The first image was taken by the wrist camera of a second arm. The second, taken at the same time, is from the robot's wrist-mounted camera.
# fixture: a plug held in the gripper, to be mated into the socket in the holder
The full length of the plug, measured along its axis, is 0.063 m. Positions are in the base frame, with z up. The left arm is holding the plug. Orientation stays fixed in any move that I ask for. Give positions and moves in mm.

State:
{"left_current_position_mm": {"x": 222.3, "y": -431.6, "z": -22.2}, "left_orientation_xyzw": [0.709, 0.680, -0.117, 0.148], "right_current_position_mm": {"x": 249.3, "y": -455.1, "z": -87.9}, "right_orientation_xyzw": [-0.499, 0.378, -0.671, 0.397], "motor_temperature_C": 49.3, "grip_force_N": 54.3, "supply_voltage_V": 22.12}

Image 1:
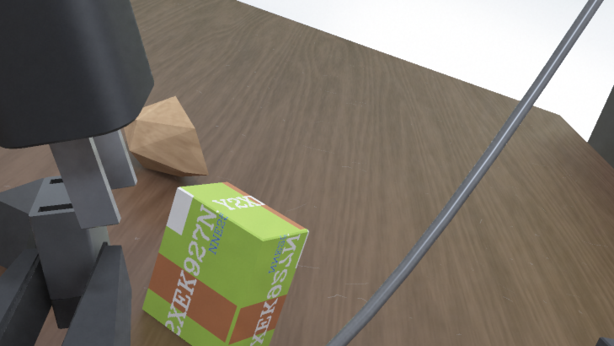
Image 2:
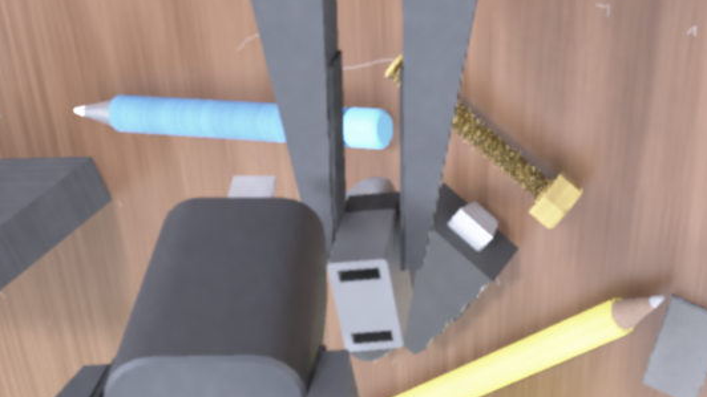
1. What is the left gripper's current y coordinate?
-431.6
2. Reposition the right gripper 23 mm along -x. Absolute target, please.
{"x": 226.3, "y": -455.1, "z": -87.9}
